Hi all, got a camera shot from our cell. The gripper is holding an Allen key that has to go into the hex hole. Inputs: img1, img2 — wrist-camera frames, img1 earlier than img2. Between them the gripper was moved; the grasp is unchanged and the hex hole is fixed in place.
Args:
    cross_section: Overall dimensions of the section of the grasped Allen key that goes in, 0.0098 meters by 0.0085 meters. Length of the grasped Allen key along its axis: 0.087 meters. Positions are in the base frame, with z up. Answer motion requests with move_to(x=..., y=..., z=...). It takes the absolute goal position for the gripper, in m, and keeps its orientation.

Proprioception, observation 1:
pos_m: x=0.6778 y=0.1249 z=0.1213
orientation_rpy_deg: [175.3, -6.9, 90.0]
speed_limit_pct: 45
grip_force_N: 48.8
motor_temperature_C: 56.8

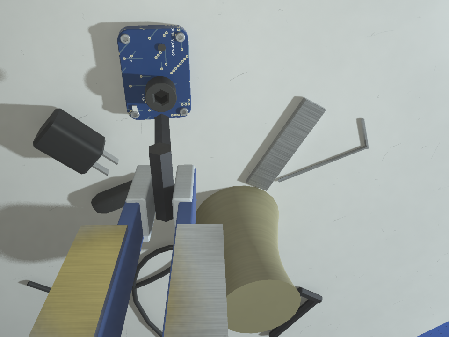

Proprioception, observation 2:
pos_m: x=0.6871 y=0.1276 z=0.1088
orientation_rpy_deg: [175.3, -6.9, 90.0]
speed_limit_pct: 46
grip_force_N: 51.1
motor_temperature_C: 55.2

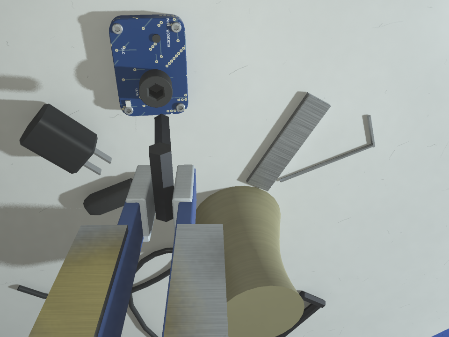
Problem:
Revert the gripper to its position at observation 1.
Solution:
move_to(x=0.6778, y=0.1249, z=0.1213)
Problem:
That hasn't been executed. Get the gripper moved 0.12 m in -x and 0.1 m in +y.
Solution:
move_to(x=0.5671, y=0.2276, z=0.1088)
